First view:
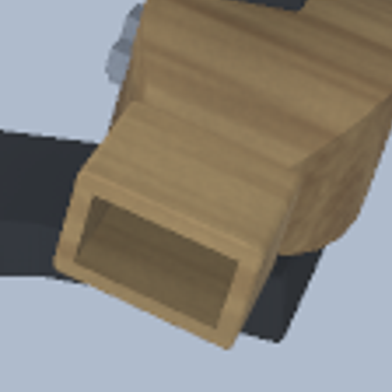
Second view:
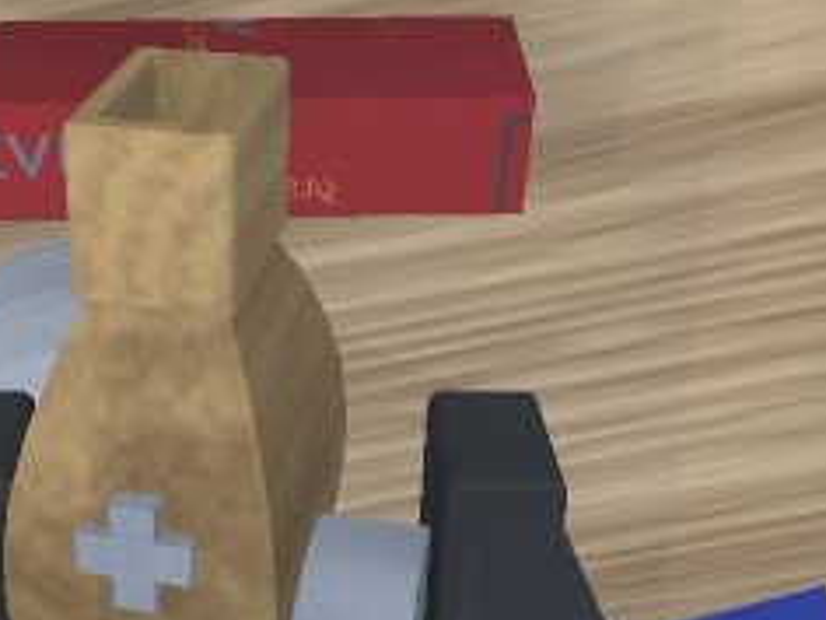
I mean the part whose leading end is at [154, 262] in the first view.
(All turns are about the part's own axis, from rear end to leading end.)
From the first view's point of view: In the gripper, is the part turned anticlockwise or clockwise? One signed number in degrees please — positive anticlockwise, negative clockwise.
-14
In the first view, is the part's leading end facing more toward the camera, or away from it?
toward
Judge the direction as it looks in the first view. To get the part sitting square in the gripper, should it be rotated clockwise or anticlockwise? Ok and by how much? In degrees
14 degrees anticlockwise
